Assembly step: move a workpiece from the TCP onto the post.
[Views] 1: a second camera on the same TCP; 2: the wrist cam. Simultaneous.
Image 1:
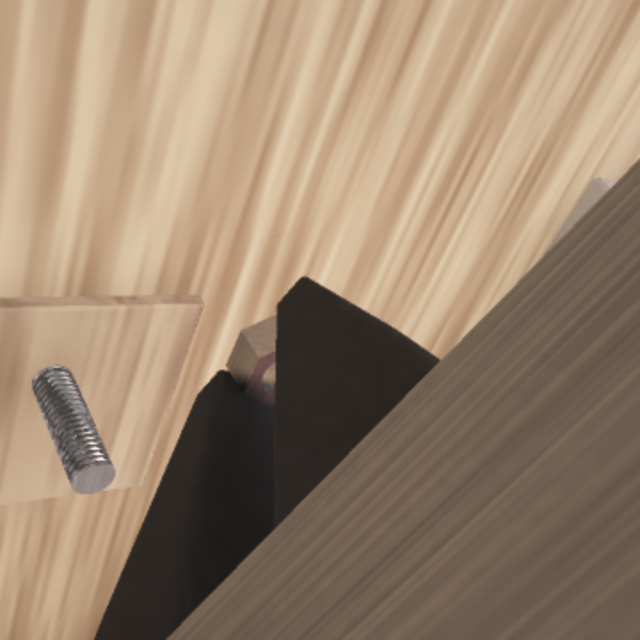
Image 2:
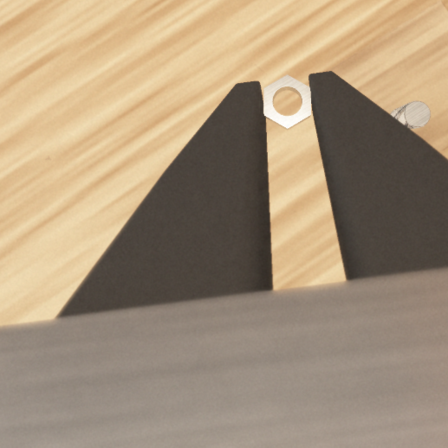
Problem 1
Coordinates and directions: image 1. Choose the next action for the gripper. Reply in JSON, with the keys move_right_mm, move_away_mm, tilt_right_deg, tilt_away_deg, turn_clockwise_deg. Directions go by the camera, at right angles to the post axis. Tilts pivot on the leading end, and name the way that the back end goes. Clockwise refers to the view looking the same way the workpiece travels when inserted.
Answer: {"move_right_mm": -35.3, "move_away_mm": 12.8, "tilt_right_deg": -1, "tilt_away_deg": -2, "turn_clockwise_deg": 0}

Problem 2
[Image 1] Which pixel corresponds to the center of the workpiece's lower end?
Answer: (266, 345)

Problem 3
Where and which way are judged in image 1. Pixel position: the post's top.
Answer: (94, 480)

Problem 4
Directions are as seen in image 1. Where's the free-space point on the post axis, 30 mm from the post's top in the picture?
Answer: (156, 627)

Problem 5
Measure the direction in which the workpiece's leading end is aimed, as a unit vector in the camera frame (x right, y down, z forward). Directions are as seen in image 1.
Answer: [-0.45, -0.69, 0.56]

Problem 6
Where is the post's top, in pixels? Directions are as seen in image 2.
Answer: (417, 113)

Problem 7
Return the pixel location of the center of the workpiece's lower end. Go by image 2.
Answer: (287, 104)

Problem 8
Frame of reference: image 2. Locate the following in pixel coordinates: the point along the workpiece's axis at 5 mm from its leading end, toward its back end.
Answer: (287, 102)

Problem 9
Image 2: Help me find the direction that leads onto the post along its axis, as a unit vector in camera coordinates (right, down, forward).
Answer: [0.01, 0.07, 1.00]

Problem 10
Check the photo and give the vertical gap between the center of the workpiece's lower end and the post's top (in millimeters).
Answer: 2

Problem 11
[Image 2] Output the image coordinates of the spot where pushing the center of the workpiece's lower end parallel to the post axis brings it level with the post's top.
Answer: (287, 105)

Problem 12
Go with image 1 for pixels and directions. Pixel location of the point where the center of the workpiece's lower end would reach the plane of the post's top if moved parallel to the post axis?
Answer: (261, 337)

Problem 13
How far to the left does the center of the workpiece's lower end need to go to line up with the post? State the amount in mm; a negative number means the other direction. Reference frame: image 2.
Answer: -37

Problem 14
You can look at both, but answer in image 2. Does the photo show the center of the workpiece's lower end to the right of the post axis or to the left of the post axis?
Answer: left
